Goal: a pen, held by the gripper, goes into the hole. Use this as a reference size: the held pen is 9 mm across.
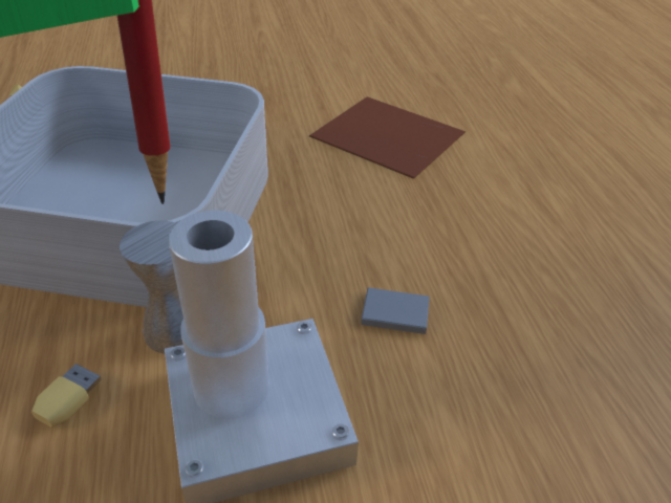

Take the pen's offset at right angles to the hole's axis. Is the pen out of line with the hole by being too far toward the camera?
No
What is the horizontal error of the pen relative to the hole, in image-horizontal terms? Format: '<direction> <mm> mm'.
left 13 mm
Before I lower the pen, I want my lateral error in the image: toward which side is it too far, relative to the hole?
The left.
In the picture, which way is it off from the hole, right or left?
left
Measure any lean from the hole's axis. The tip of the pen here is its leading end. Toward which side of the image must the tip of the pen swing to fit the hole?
Right
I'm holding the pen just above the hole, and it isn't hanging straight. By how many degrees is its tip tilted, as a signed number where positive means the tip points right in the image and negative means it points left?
-2°
